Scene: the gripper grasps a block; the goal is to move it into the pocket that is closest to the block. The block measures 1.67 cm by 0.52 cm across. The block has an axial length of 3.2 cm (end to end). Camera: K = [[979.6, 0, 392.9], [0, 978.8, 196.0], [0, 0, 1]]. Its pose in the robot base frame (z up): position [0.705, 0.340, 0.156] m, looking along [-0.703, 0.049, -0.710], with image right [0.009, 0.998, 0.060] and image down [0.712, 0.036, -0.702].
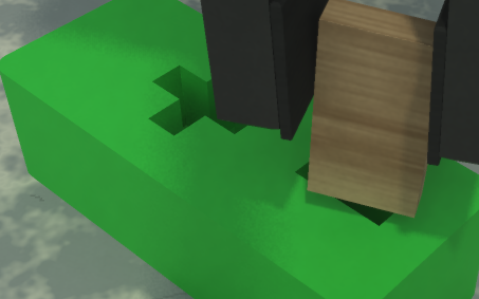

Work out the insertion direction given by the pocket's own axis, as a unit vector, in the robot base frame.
[0.00, 0.00, -1.00]

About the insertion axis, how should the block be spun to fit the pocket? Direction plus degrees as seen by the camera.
CW 25°

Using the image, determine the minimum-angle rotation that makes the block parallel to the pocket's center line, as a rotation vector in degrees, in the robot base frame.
[3, -2, 0]

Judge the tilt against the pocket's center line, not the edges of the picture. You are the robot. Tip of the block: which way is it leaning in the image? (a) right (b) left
b

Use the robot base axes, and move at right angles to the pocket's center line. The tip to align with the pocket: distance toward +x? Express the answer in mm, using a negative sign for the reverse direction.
-5

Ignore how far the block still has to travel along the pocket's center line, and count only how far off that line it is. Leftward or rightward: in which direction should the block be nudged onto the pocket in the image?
Leftward

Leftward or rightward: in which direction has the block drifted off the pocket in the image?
Rightward

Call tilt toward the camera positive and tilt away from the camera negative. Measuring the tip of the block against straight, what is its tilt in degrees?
-2°

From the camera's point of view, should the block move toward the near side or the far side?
Toward the far side.
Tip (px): (364, 192)
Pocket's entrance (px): (348, 188)
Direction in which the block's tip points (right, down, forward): [-0.11, 0.68, 0.73]
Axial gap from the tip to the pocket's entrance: 5 mm
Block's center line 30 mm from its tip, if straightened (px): (374, 29)
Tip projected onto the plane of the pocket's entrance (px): (363, 213)
